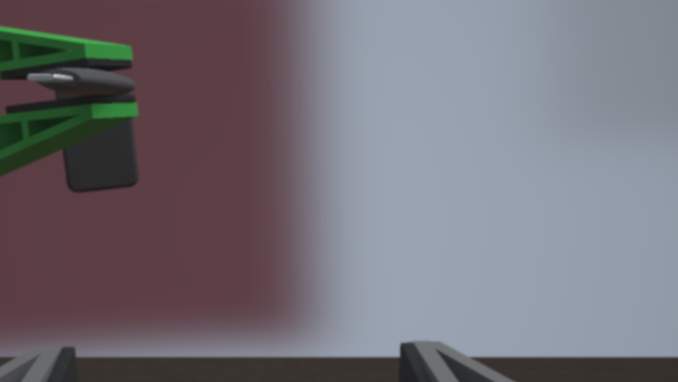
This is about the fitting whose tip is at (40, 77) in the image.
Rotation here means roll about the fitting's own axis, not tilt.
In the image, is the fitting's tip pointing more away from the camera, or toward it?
toward
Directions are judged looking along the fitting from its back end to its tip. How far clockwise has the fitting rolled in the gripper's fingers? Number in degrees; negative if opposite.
-6.1
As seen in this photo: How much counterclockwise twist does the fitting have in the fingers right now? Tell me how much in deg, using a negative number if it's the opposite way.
-6.1
